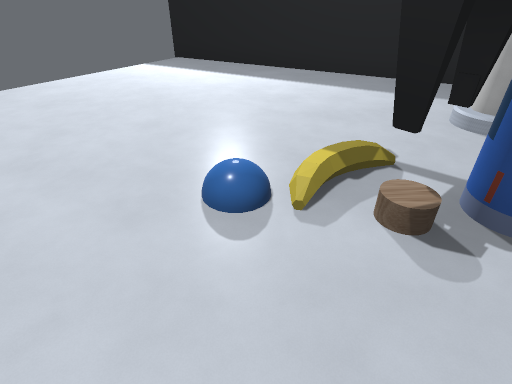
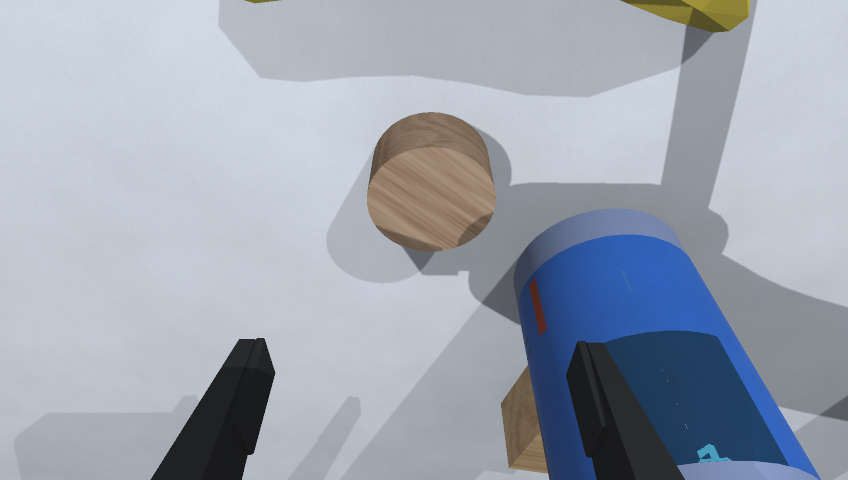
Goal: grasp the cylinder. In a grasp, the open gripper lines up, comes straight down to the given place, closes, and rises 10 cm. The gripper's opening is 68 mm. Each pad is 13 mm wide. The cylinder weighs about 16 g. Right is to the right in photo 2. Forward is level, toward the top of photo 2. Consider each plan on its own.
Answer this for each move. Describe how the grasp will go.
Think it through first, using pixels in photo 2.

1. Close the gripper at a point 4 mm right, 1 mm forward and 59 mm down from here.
Open fingertips: (326, 196) and (541, 198)
Their height above the table: 19 mm
Way in: clear.
The fingers overlap it by 3 mm from their tips.
Width at the pads: 39 mm
Once gripped, the pads press on it head-on.
Weight: about 16 g
Center of mass: (431, 183), 0 mm horizontally from the middle of where it's gripped
The pads can hold that.
Answer: It's held firmly, and lifts cleanly.

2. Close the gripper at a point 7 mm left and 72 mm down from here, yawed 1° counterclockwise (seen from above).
Open fingertips: (301, 180) and (504, 178)
Their height above the table: 6 mm
Way in: clear.
The fingers overlap it by 16 mm from their tips.
Width at the pads: 39 mm
Once gripped, the pads press on it head-on.
Weight: about 16 g
Center of mass: (431, 183), 1 mm horizontally from the middle of where it's gripped
The pads can hold that.
Answer: It's held firmly, and lifts cleanly.

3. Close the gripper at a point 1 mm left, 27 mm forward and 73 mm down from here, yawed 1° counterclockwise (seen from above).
Open fingertips: (309, 103) and (533, 101)
Their height above the table: 5 mm
Way in: clear.
The fingers overlap it by 17 mm from their tips.
They meet a corner or a slope.
That's too steep for friction to hold.
Answer: It slips out as the fingers close.

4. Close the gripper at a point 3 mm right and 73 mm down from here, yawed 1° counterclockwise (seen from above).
Open fingertips: (332, 178) and (533, 176)
Their height above the table: 5 mm
Way in: clear.
The fingers overlap it by 17 mm from their tips.
Width at the pads: 39 mm
Once gripped, the pads press on it head-on.
Weight: about 16 g
Center of mass: (431, 183), 2 mm horizontally from the middle of where it's gripped
The pads can hold that.
Answer: It's held firmly, and lifts cleanly.

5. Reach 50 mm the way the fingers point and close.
Open fingertips: (310, 218) and (534, 220)
Their height above the table: 28 mm
Way in: clear.
Between the pads: nothing. They close 6 mm short of it.
Answer: The fingers miss it, and close on air.
